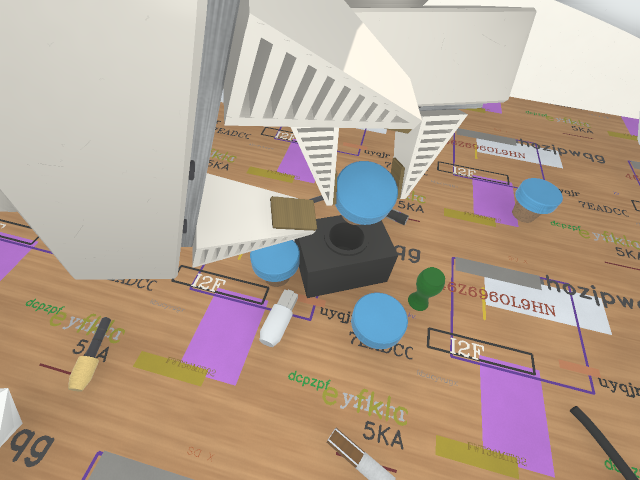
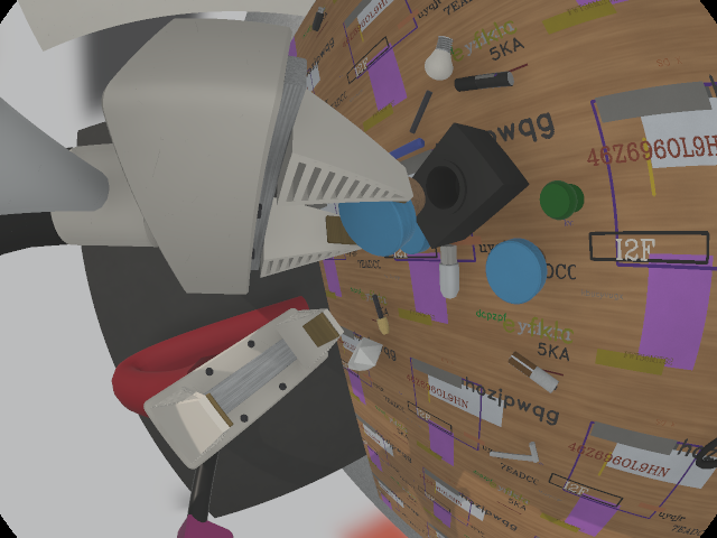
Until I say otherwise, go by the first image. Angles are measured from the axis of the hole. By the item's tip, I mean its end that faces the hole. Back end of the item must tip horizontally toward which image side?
Left

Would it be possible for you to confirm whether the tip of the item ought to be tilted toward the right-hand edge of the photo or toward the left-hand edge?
It ought to be tilted toward the right-hand edge.

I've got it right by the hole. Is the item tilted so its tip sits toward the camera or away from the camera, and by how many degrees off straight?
Tip away from the camera, 18°

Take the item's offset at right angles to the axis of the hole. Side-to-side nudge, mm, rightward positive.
-3 mm

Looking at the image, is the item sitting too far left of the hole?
No

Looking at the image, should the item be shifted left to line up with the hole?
Yes

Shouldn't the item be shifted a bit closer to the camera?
No

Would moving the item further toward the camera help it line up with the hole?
No
